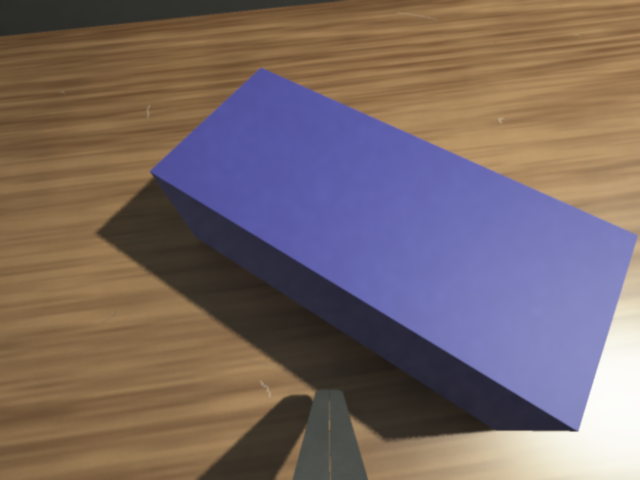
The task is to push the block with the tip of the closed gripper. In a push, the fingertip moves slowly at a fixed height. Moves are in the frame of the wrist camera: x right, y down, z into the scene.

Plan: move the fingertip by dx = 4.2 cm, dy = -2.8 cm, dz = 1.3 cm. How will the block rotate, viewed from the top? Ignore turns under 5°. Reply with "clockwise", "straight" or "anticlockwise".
anticlockwise

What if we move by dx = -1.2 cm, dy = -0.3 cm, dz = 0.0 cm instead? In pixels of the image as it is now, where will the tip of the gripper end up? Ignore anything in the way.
(293, 387)
